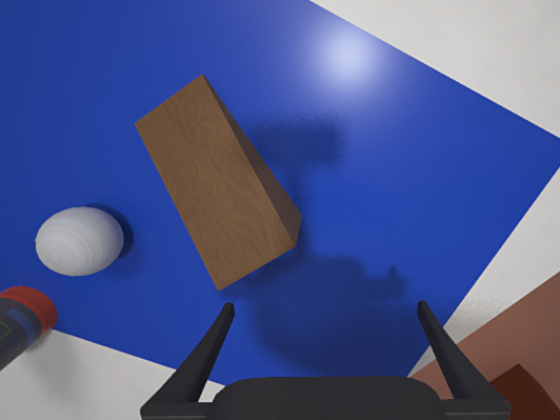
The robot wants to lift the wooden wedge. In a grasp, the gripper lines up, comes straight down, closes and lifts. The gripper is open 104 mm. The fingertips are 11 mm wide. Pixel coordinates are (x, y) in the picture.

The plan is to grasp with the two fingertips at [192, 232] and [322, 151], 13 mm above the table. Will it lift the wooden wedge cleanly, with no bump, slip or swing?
Yes
